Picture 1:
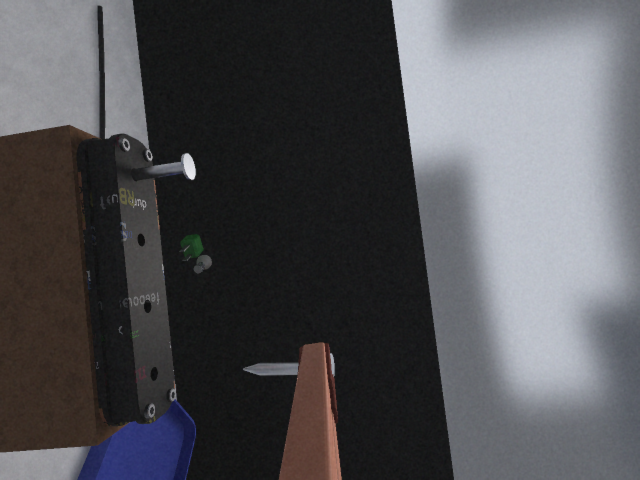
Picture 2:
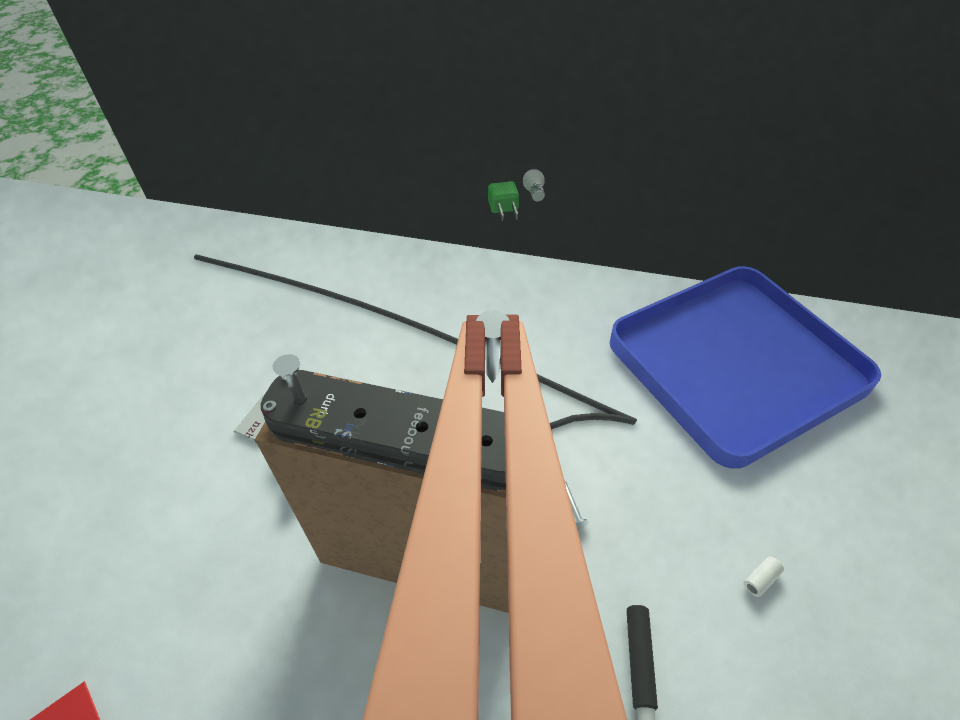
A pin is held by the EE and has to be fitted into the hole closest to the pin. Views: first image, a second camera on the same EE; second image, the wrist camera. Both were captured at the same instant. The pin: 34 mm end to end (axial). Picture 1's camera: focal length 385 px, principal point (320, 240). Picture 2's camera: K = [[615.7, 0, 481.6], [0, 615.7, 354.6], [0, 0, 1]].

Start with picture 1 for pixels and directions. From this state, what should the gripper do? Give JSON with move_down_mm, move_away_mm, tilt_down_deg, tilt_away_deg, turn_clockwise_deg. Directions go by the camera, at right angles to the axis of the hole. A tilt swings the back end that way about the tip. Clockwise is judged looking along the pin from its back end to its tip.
{"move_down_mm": -1.3, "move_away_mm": -2.4, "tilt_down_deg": -4, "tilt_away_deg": 7, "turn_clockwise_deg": 0}
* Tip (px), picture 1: (243, 369)
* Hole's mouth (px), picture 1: (154, 373)
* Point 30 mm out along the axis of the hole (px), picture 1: (230, 366)
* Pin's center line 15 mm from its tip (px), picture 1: (281, 368)
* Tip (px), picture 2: (492, 382)
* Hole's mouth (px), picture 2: (486, 440)
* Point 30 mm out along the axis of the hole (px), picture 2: (485, 393)
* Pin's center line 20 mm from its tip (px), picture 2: (492, 349)
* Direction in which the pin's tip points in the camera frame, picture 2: [0.01, 0.54, 0.84]
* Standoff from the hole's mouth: 34.3 mm
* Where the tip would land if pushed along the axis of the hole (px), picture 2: (492, 437)
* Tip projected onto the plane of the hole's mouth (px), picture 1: (157, 377)
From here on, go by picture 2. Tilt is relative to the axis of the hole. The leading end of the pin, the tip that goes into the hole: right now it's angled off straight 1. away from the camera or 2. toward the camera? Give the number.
1
